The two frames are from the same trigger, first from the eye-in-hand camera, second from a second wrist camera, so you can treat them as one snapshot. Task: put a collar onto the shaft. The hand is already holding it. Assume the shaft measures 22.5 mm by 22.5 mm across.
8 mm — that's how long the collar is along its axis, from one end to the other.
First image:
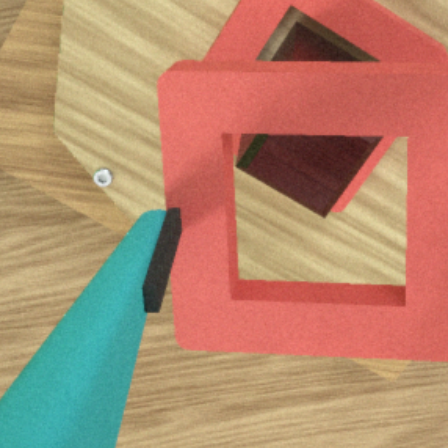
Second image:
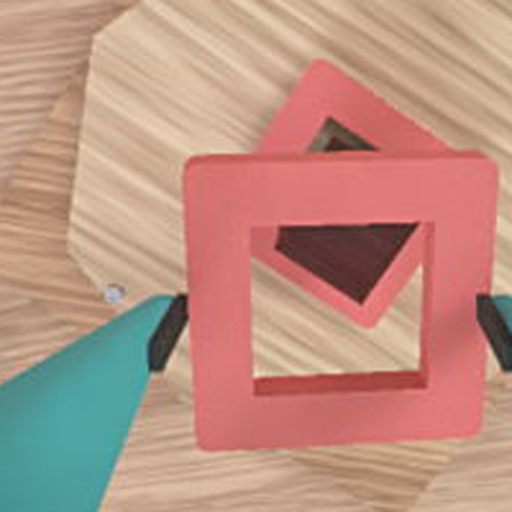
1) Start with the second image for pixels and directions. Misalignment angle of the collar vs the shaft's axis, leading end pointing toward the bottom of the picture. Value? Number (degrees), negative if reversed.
-4
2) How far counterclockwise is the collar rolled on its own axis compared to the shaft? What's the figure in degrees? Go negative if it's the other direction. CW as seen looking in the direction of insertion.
34
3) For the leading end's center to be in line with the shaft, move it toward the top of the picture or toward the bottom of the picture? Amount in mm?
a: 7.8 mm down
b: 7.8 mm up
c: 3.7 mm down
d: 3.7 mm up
d
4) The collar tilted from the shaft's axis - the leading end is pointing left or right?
left
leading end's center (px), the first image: (320, 203)
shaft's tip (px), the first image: (308, 155)
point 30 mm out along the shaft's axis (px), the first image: (307, 222)
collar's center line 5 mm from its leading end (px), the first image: (317, 214)
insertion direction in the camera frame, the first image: [-0.01, -0.38, 0.93]
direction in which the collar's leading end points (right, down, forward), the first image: [0.11, -0.31, 0.94]
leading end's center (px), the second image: (337, 295)
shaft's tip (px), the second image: (347, 237)
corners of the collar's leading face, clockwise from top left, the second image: (182, 154), (487, 148), (470, 416), (197, 431)
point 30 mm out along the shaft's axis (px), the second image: (350, 275)
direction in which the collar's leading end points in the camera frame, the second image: [-0.12, -0.33, 0.94]
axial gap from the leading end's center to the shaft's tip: 30.1 mm
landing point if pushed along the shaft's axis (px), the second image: (336, 254)
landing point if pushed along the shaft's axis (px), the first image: (319, 139)
